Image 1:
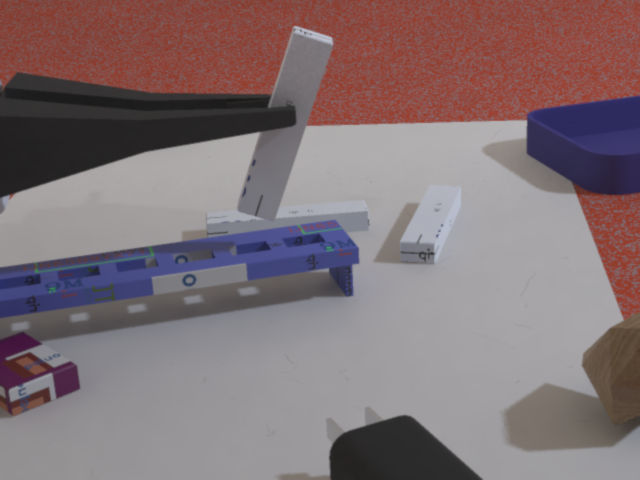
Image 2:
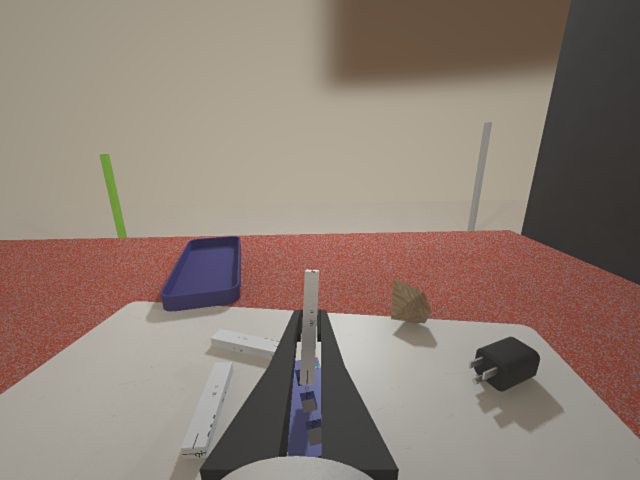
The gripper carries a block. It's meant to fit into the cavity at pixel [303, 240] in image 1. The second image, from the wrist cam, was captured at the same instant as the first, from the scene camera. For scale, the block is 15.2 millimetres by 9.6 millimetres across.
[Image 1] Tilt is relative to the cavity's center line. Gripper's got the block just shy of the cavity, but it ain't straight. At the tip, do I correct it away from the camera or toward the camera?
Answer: Toward

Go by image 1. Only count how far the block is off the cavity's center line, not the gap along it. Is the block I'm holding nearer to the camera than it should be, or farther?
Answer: It's nearer than it should be.

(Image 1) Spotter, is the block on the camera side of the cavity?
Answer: Yes

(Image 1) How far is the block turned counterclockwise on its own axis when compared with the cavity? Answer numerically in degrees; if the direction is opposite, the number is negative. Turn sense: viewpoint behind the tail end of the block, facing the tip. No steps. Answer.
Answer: -13

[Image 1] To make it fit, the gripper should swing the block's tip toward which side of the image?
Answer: Right

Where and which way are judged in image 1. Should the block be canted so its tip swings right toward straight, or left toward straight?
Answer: Right
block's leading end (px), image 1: (255, 212)
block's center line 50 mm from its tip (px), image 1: (293, 96)
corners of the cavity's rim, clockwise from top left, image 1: (281, 238), (319, 233), (326, 241), (287, 247)
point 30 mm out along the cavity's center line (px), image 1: (299, 169)
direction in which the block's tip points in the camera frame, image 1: [-0.31, 0.87, 0.38]
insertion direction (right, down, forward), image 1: [0.05, 0.93, 0.37]
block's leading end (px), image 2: (307, 380)
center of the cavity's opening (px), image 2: (303, 376)
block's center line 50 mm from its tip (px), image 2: (310, 306)
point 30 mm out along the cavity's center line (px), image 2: (302, 343)
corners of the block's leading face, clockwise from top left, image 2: (301, 375), (313, 375), (313, 385), (300, 384)
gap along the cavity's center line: 14.8 mm
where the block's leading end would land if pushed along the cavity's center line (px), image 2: (307, 396)
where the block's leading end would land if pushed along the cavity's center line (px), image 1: (258, 246)
